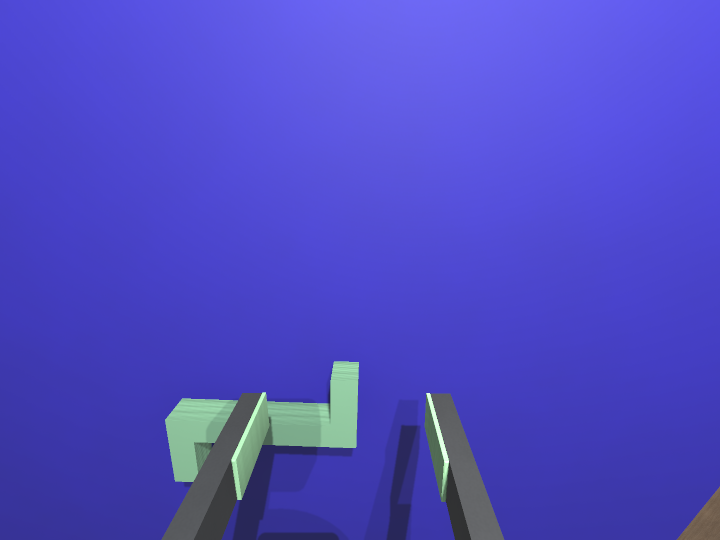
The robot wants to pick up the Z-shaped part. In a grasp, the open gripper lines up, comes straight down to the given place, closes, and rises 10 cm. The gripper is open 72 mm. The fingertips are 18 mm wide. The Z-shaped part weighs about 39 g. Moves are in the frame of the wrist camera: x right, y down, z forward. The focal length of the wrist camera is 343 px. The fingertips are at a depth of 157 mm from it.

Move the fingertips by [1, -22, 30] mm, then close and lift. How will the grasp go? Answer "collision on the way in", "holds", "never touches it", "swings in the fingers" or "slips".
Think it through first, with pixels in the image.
Open fingertips: [284, 346] and [416, 346]
Their height above the table: 7 mm
Way in: clear.
Between the pads: nothing. They close 5 mm to the side of it.
Answer: never touches it
